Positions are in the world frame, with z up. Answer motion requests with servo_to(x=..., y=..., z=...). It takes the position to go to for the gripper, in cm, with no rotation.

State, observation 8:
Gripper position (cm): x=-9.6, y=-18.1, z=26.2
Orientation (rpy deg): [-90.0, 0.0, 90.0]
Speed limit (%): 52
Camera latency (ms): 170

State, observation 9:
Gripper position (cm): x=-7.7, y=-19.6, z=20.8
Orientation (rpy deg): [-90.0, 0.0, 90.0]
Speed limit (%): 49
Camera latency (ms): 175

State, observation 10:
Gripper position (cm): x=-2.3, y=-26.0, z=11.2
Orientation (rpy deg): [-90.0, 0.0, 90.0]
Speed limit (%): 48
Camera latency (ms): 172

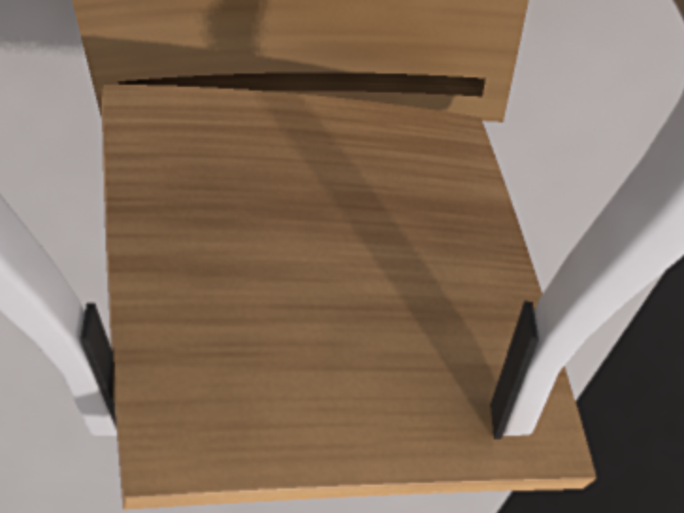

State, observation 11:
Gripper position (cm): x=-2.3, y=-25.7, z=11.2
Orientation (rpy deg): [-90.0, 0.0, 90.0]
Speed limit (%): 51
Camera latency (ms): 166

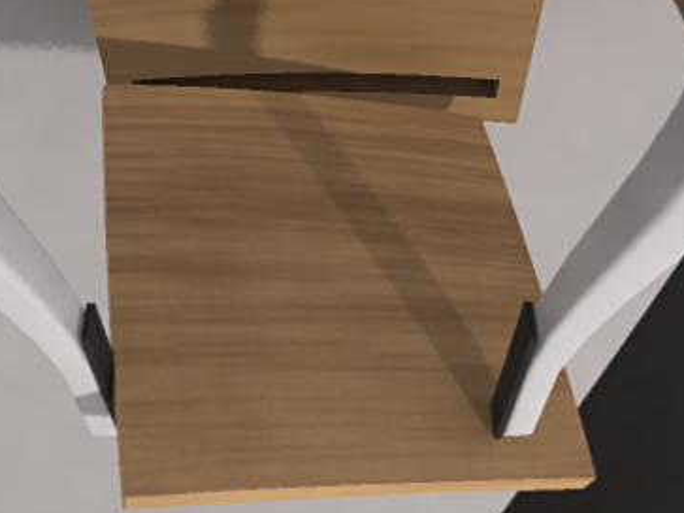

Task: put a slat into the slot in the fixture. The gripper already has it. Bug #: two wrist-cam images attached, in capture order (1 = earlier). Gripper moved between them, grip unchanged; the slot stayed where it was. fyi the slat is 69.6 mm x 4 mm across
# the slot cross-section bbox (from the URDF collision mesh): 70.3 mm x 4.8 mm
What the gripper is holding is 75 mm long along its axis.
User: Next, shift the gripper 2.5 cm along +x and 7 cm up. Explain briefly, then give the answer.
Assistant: Now at x=-2.3, y=-25.7, z=11.2
Move by x=2.5, y=0.0, z=7.0
x: -2.3 + 2.5 = 0.2
y: -25.7 + 0.0 = -25.7
z: 11.2 + 7.0 = 18.2
Answer: servo_to(x=0.2, y=-25.7, z=18.2)
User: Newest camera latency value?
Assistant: 166 ms
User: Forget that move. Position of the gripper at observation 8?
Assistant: x=-9.6, y=-18.1, z=26.2
